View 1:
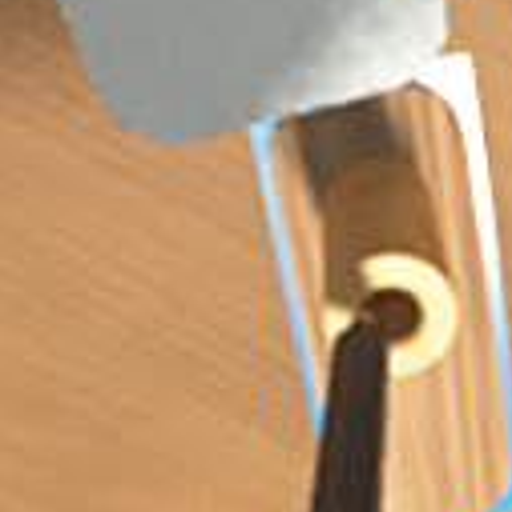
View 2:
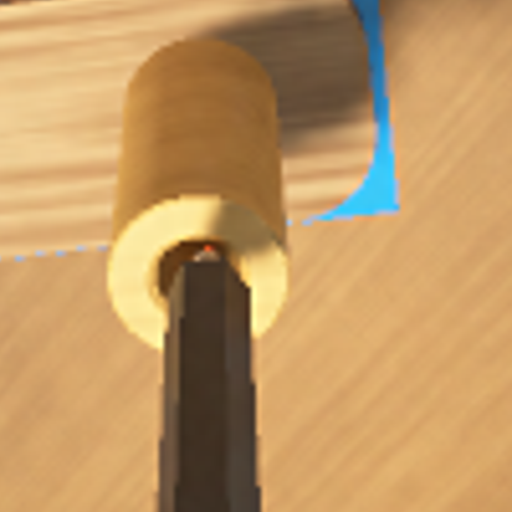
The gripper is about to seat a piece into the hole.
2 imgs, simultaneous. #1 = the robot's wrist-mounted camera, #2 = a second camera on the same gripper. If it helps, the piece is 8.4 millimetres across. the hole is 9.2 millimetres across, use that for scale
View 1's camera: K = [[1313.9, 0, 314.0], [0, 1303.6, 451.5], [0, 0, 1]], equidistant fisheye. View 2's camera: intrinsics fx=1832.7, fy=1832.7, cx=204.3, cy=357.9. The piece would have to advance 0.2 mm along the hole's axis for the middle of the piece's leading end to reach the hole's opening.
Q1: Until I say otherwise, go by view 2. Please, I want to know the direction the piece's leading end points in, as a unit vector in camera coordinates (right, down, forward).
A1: [0.00, -0.45, 0.89]
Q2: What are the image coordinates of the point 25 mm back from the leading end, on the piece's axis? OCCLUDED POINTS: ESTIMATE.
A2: (208, 358)
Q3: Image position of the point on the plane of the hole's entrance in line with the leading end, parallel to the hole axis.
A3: (208, 250)
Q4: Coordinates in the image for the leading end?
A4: (208, 251)
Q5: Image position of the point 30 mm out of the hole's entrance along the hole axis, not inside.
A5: (197, 436)
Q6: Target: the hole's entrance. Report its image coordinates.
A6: (198, 280)
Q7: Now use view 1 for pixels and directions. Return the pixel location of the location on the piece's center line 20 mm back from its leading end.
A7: (359, 377)
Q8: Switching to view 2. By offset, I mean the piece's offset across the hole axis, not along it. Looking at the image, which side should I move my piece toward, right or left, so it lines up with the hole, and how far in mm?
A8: Left, 1.0 mm
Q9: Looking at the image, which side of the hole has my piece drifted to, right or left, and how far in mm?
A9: Right, 1.0 mm
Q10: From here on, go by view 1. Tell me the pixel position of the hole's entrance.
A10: (391, 317)
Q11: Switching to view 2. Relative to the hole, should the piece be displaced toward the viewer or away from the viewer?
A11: Away from the viewer
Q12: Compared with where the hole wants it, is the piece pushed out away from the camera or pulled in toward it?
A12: Pulled in
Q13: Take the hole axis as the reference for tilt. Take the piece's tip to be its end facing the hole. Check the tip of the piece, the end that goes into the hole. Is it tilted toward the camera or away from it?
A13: Away from it
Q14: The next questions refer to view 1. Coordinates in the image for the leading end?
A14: (365, 312)
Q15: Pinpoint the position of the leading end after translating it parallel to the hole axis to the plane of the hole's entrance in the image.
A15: (365, 312)
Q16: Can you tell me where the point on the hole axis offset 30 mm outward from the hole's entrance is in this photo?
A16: (403, 420)
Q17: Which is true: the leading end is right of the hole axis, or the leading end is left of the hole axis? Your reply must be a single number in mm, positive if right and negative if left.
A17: -3.6
